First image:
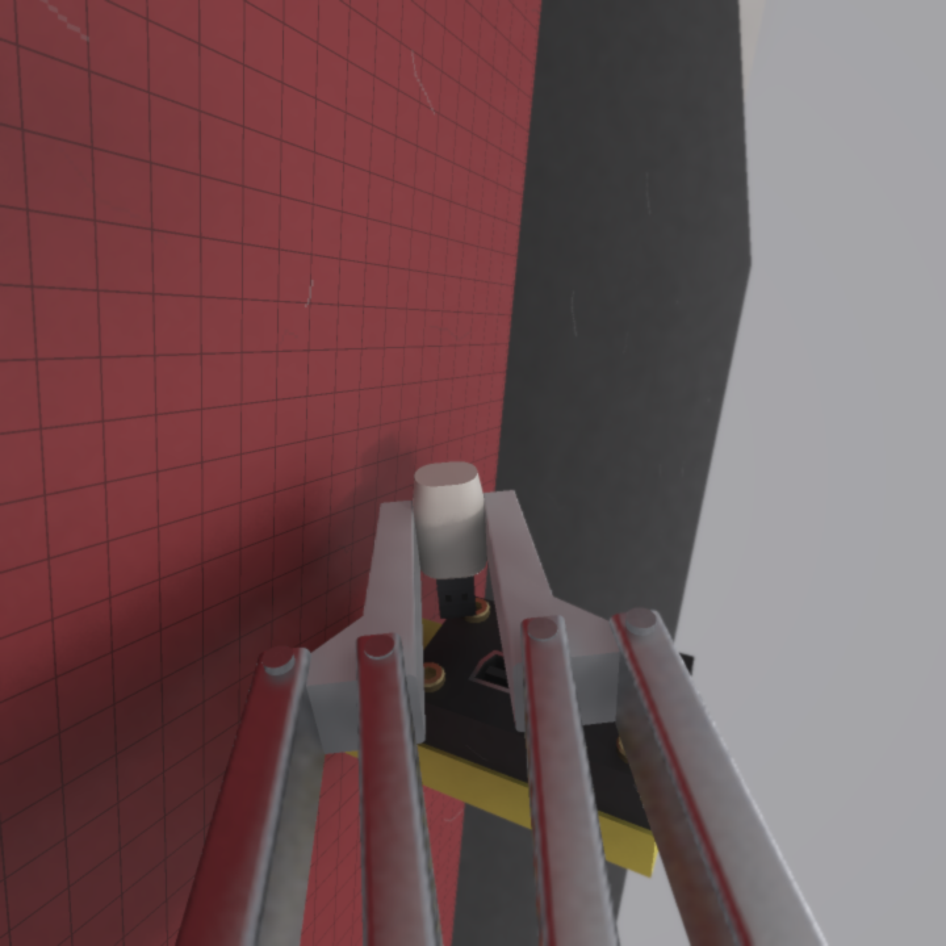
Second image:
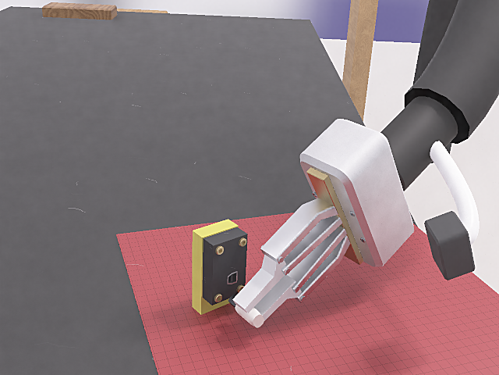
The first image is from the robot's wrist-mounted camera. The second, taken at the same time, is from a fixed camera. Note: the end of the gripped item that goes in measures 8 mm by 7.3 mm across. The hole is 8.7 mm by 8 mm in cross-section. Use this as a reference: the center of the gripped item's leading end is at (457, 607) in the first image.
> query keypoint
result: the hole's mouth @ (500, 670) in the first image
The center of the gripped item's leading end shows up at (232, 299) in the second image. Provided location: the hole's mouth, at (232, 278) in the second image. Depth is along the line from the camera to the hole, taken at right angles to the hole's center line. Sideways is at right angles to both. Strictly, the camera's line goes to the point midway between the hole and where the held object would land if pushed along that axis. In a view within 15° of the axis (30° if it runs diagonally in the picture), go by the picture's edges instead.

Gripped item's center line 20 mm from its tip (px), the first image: (451, 532)
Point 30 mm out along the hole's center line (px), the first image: (494, 559)
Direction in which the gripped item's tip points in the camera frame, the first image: [0.06, 0.87, 0.49]
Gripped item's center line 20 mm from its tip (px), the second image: (247, 311)
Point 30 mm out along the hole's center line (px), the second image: (255, 296)
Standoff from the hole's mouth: 8.8 mm
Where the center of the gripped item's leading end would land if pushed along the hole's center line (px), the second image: (226, 294)
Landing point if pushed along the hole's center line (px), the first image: (460, 636)
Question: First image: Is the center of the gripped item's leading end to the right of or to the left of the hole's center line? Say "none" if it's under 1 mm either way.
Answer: Left
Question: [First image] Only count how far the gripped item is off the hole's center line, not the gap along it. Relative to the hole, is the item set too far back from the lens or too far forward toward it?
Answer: Too far back from the lens, 11.4 mm.
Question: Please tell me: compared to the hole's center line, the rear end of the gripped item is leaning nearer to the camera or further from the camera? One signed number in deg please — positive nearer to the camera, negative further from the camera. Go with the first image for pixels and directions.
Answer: -1
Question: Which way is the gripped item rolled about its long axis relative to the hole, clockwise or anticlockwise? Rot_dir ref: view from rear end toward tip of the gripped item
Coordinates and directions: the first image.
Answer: Anticlockwise
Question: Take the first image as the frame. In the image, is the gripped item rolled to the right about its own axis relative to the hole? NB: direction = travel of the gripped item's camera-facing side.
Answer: Yes
